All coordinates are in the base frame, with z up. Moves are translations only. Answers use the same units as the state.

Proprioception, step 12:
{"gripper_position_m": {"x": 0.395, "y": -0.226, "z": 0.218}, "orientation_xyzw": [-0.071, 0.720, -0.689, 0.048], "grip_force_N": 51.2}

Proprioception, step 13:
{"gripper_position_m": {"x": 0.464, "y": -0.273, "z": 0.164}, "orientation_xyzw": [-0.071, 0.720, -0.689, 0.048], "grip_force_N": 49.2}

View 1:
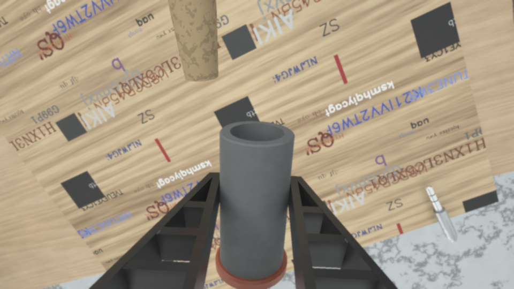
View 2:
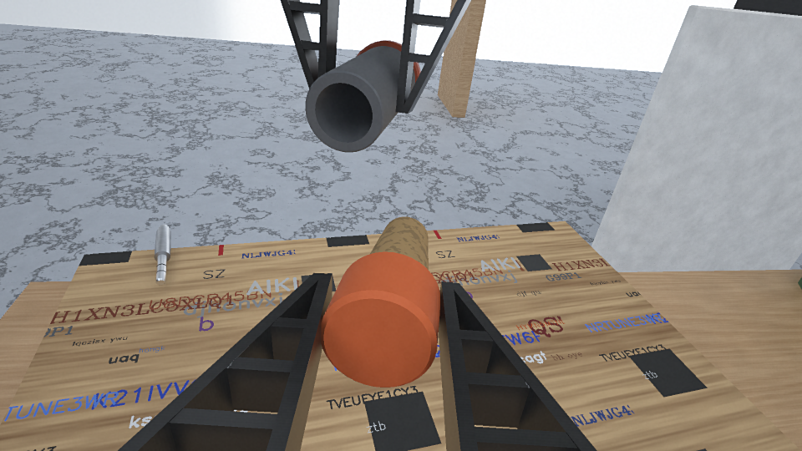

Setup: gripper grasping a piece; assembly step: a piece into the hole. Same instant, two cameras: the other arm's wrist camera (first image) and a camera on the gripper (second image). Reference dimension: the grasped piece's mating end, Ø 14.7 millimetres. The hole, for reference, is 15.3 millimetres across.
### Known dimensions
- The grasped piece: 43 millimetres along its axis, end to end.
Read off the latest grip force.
49.2 N
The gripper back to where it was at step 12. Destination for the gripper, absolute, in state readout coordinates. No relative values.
{"x": 0.395, "y": -0.226, "z": 0.218}
